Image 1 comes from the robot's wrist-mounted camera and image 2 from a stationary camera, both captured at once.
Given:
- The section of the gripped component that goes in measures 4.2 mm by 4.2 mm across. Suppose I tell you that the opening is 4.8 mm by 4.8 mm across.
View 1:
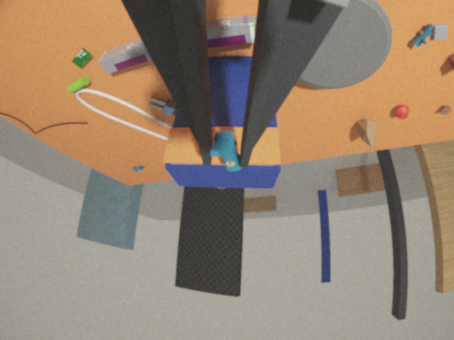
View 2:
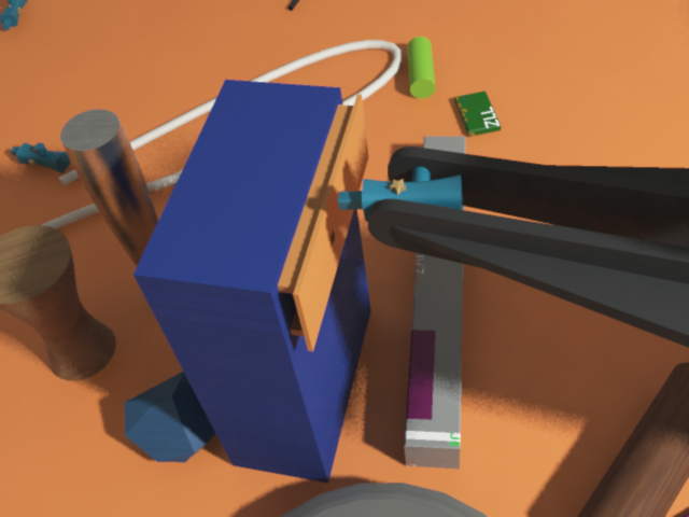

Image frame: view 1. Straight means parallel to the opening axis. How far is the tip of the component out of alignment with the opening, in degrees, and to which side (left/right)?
8 degrees, right
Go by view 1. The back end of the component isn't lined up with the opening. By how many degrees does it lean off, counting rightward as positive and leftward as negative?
-8°
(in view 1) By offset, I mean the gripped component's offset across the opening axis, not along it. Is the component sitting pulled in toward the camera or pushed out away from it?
Pulled in toward the camera, 21 mm.
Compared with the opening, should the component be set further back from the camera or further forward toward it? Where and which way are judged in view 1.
Further back
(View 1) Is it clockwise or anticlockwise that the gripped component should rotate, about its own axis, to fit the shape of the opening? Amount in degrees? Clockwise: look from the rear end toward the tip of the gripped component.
Hard to tell from this view: somewhere between 24° clockwise and 9° anticlockwise. A closer look or another angle would help.
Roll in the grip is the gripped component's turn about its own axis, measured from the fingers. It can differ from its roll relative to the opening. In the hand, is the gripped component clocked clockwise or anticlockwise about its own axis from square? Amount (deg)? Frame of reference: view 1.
Unclear from this view: probably between 23° clockwise and 10° anticlockwise. A closer look or another angle would help.
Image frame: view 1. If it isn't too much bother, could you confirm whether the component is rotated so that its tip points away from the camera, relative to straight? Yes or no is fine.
Yes
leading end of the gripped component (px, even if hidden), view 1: (235, 167)
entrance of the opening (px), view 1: (232, 143)
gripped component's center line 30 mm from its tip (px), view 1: (225, 145)
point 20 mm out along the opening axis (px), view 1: (231, 126)
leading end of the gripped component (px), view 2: (339, 200)
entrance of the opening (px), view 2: (332, 237)
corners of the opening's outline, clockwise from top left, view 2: (333, 226), (335, 236), (331, 248), (330, 238)
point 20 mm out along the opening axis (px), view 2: (396, 244)
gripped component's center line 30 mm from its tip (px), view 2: (445, 197)
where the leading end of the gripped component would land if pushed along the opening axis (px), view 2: (322, 199)
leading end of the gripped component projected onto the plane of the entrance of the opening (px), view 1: (235, 170)
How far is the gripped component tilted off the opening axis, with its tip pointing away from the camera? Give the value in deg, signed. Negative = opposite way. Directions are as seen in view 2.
-3
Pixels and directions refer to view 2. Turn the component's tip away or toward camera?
away
